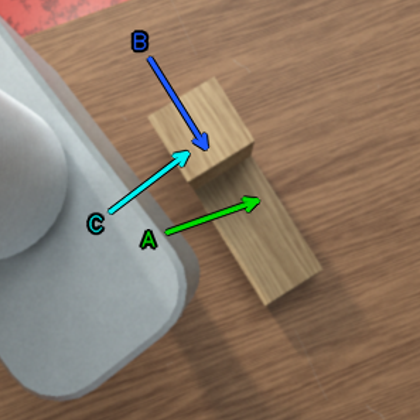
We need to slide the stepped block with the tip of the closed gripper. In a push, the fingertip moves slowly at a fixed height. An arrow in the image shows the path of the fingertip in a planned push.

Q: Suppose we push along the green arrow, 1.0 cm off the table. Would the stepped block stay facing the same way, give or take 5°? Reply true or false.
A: false

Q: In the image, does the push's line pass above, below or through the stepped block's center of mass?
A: Below it

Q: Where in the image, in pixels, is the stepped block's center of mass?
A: [225, 176]

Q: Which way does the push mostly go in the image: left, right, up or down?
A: right
